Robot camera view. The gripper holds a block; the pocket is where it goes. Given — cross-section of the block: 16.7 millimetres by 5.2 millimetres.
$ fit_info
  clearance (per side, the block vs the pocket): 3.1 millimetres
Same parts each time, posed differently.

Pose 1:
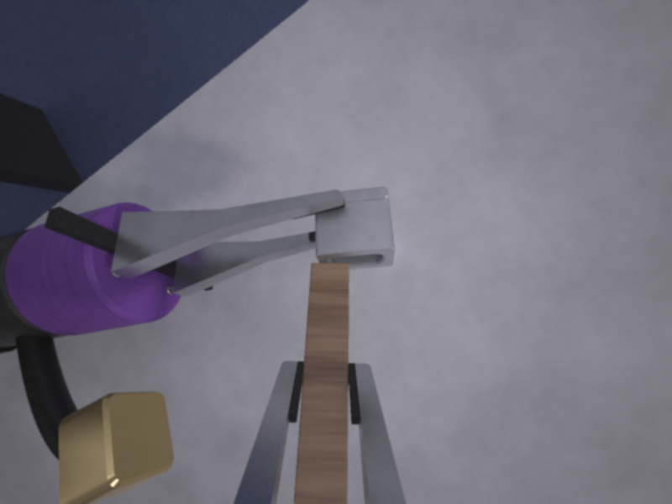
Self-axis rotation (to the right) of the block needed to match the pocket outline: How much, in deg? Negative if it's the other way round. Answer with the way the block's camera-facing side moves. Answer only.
-5
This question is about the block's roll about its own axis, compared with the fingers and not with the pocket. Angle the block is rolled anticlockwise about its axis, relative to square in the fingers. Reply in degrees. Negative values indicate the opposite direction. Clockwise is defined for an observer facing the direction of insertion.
5
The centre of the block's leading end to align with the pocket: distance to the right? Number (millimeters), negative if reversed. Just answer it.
11.6
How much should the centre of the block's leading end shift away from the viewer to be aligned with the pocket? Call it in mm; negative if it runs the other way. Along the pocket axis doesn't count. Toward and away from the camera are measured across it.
-0.9
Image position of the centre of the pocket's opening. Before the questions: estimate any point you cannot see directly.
(356, 261)

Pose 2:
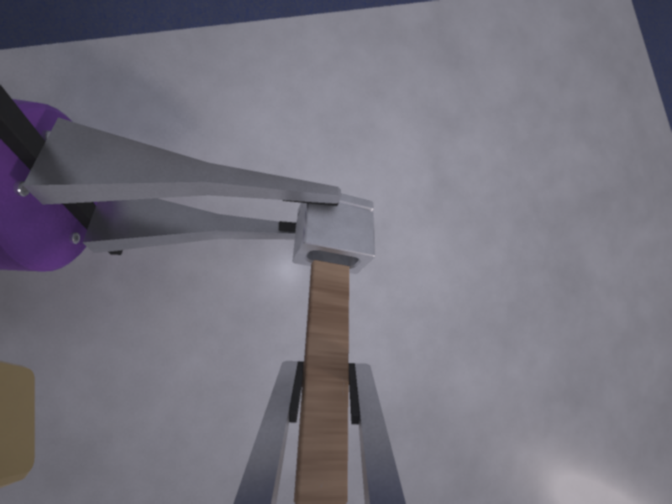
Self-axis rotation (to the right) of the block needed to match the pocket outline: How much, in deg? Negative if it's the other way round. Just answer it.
0
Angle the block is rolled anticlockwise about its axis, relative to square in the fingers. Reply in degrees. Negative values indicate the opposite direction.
-18
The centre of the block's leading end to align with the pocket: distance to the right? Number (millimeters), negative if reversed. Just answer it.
1.0
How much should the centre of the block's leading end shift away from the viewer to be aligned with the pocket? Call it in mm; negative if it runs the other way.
0.4
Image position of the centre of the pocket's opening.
(332, 260)

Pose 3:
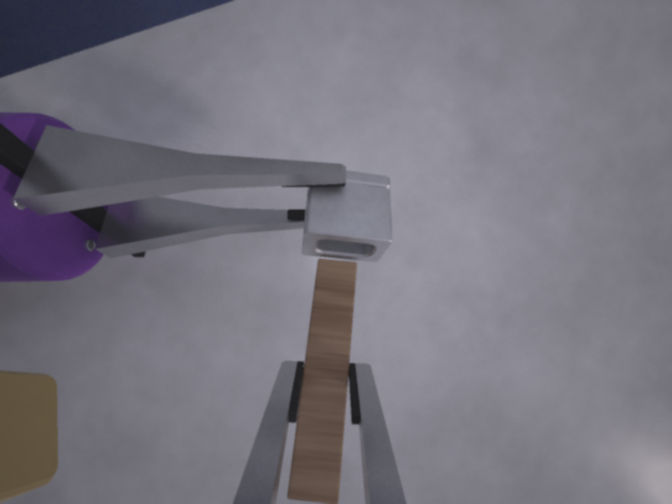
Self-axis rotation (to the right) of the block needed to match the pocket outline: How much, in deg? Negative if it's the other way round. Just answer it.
7
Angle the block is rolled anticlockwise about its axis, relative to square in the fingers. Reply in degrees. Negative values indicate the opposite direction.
0
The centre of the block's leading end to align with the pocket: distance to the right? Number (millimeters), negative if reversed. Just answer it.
2.7
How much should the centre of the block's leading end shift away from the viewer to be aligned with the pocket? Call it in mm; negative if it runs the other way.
-11.9
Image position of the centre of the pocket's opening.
(344, 248)

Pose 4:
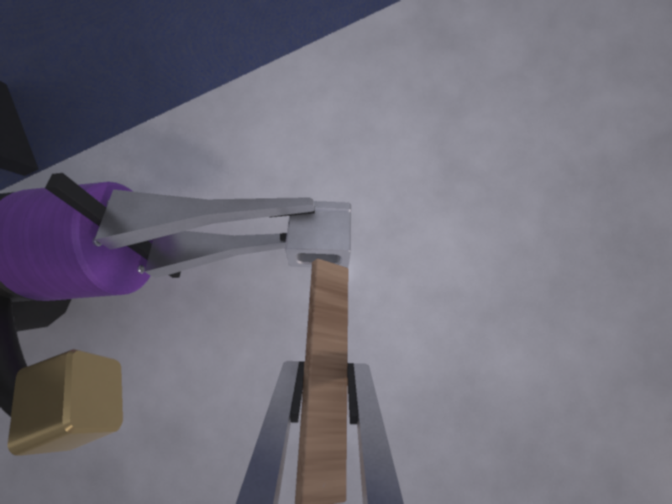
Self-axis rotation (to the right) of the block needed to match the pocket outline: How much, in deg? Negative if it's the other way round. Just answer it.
-31
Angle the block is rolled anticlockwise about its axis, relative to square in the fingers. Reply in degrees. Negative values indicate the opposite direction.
-31
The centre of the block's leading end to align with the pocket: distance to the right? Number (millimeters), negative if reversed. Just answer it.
-5.9
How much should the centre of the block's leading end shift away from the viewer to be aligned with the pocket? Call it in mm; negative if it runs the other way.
21.4
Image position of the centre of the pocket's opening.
(318, 259)

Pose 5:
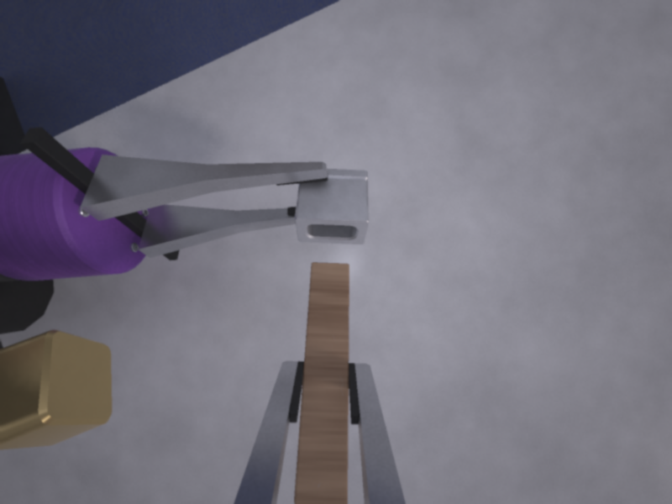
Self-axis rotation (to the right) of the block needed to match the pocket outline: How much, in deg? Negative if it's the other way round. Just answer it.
0
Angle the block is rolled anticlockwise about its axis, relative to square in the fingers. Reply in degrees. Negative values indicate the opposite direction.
0
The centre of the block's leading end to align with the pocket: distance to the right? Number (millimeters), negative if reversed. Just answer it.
0.0
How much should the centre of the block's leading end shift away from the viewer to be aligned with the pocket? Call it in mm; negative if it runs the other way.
0.0
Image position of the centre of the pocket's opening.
(331, 232)

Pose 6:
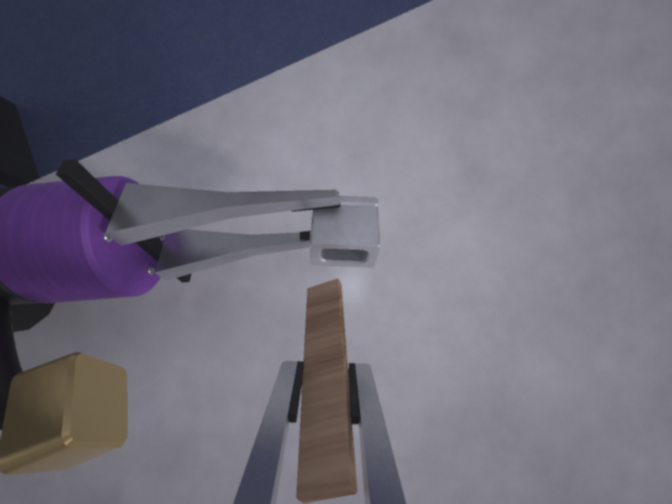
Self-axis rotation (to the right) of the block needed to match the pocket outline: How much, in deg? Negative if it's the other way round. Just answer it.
24
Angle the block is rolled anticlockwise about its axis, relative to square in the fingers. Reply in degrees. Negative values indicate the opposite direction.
24
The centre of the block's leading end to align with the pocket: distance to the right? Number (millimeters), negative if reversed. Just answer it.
9.1
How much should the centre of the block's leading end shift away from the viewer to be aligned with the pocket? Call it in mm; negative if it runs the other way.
-8.5
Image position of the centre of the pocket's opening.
(344, 256)

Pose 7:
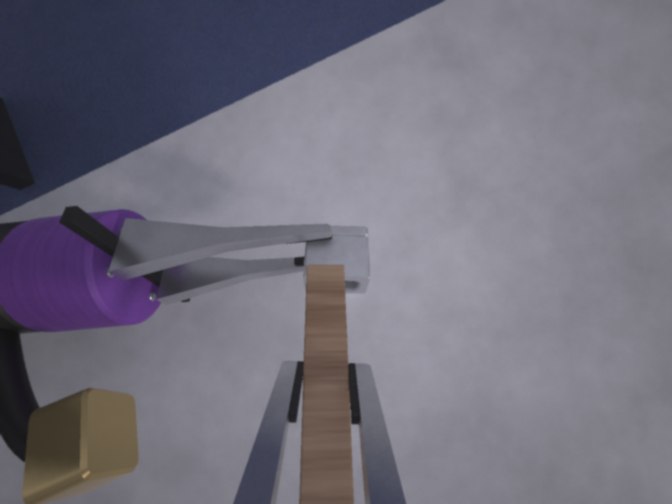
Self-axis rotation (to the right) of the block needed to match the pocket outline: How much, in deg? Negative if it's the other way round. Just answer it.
1
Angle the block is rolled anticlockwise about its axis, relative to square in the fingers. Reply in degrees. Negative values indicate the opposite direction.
1
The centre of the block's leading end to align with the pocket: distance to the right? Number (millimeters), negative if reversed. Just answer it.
5.3
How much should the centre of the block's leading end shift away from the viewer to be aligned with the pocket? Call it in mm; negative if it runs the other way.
22.5
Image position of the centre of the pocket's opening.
(336, 285)

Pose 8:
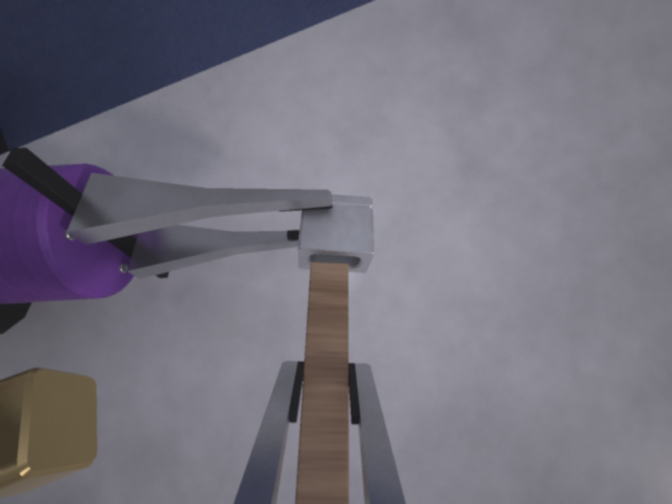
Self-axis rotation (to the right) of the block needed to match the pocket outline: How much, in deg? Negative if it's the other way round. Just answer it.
1
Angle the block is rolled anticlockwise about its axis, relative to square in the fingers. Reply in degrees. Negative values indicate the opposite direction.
-2
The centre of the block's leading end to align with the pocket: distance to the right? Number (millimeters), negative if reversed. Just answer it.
2.3
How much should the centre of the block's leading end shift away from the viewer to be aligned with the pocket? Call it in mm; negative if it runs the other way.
2.4
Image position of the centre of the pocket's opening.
(334, 261)
